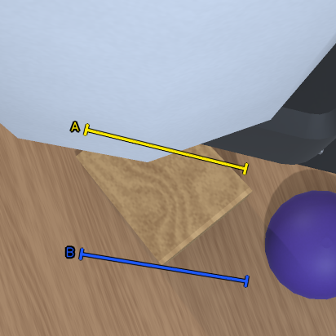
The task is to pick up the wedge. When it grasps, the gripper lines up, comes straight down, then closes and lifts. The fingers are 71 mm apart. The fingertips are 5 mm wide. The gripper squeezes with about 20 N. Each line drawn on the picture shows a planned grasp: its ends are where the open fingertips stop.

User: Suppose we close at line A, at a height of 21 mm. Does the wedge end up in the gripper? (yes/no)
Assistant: no
